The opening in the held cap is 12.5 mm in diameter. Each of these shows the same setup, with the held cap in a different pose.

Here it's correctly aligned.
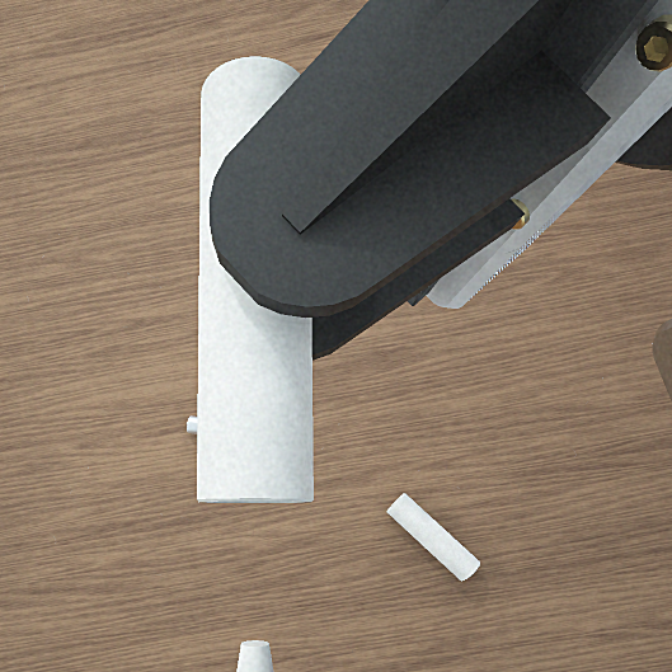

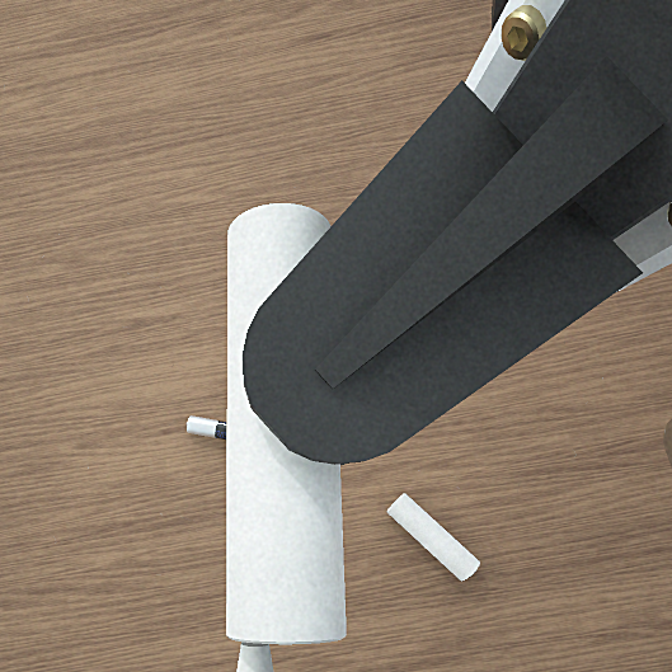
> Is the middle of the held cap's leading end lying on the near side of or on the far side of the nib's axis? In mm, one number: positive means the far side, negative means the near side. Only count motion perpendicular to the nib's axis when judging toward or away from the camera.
0.1

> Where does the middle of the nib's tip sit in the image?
x=255, y=643

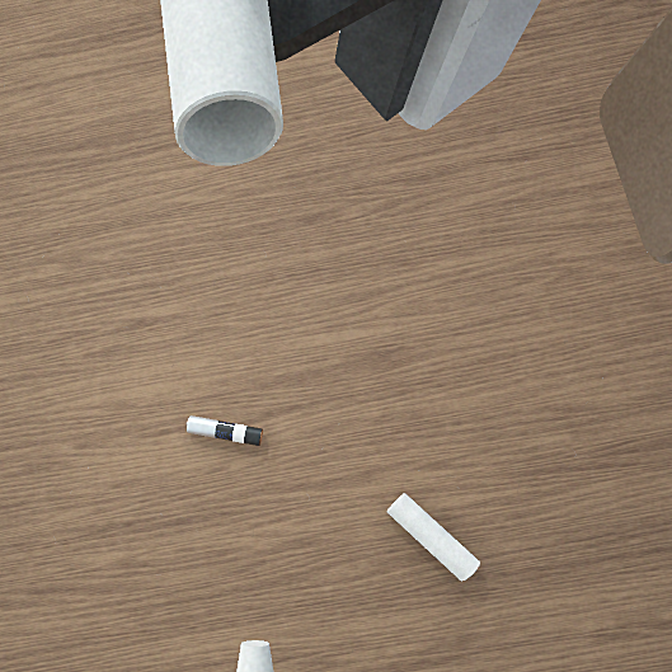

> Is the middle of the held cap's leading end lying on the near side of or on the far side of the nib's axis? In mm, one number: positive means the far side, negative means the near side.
0.2

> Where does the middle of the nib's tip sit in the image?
x=255, y=643
